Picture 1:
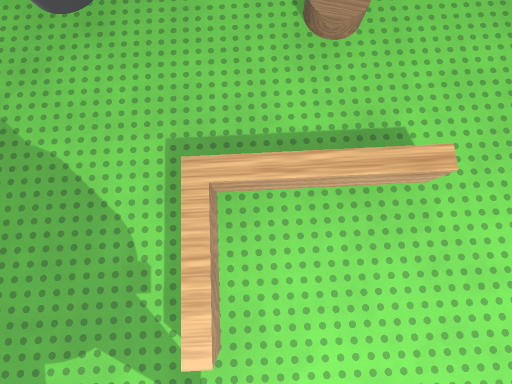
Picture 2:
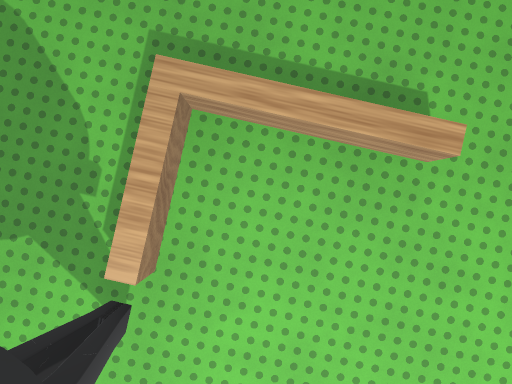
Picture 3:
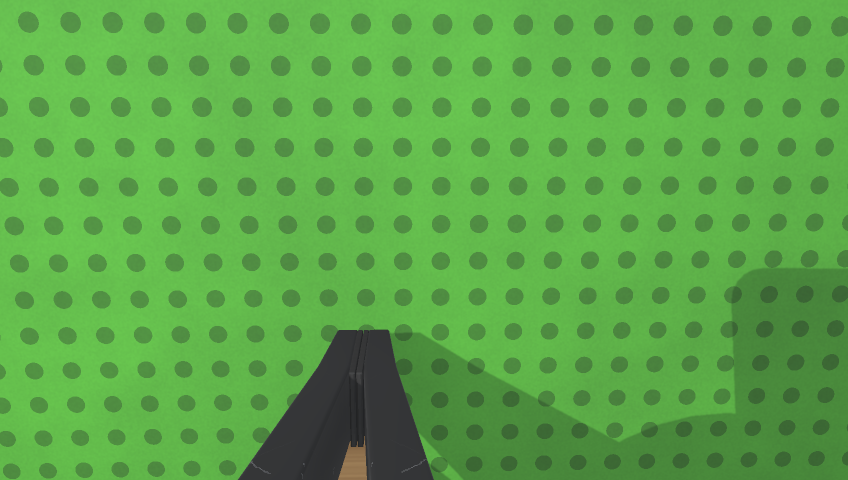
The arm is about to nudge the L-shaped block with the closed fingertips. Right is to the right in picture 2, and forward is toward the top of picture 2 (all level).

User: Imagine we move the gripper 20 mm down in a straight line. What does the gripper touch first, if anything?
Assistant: The table
